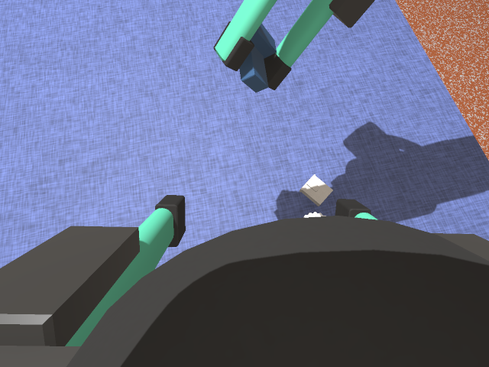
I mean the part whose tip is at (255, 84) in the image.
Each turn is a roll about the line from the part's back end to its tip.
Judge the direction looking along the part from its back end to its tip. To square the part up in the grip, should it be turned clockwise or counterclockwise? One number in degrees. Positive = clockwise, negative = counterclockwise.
+13
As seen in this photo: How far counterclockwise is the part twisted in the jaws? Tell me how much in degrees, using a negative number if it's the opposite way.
-13
